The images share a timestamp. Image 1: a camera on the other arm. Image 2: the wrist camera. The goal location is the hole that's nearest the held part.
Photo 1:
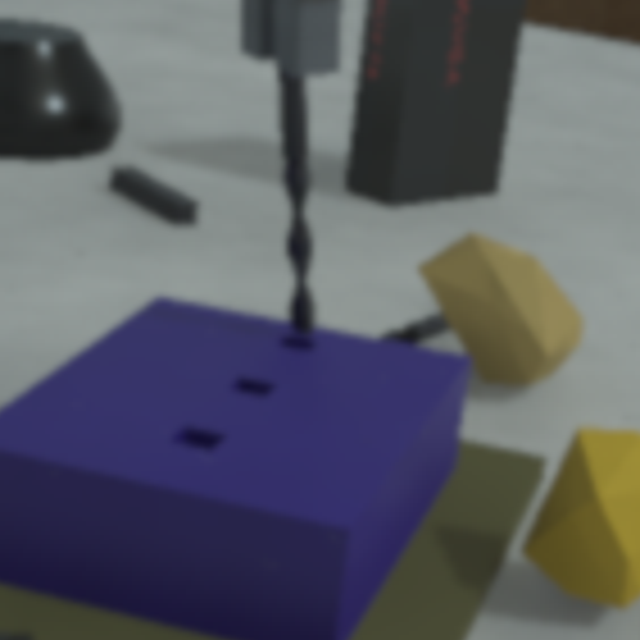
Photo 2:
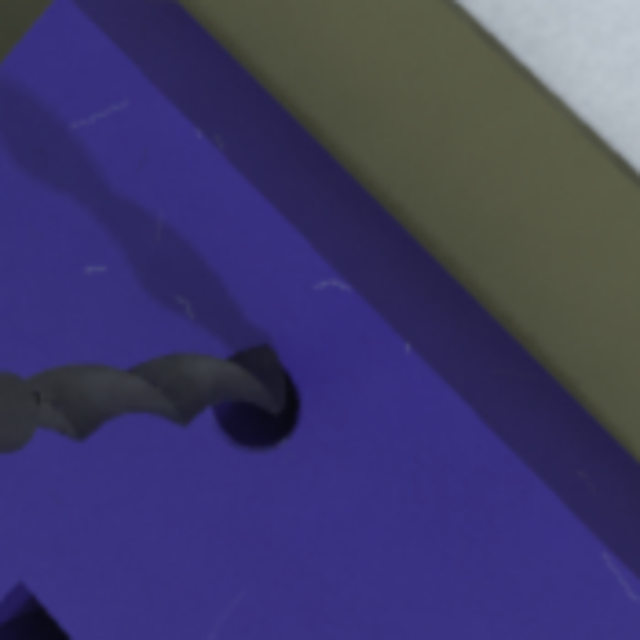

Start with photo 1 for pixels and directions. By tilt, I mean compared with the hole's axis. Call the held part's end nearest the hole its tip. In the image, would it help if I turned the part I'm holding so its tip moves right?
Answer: No
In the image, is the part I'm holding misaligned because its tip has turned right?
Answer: Yes
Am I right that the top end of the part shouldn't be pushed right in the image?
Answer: No
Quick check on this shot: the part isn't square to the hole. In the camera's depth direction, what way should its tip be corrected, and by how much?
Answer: Toward the camera, 3°
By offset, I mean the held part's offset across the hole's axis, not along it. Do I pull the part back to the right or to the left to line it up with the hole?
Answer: left
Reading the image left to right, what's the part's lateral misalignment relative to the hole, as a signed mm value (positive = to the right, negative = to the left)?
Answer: +1 mm
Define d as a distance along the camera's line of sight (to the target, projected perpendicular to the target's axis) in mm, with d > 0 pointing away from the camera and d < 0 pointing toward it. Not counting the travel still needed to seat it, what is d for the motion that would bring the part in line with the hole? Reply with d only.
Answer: -3
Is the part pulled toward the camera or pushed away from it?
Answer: pushed
